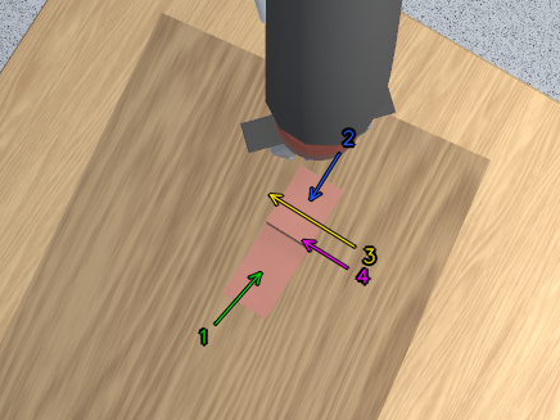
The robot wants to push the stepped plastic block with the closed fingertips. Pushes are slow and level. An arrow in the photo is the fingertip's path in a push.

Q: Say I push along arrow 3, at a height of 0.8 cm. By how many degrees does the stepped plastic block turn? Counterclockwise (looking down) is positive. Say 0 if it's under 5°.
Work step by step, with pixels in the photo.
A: The push goes from (354, 246) to (270, 194).
In the photo, it goes mostly left.
The center of mass is at (290, 232).
The push's line passes above the center of mass.
Pushing left, above the center of mass, turns it counterclockwise.
Answer: 50
